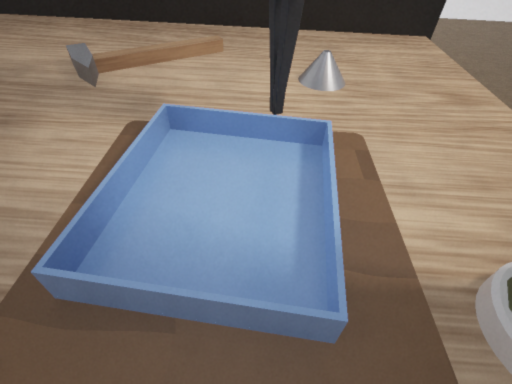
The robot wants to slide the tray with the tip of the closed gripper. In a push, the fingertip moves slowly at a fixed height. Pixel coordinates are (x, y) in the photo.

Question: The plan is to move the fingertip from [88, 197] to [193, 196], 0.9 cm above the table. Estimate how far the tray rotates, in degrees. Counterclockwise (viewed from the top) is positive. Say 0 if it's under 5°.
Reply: 0
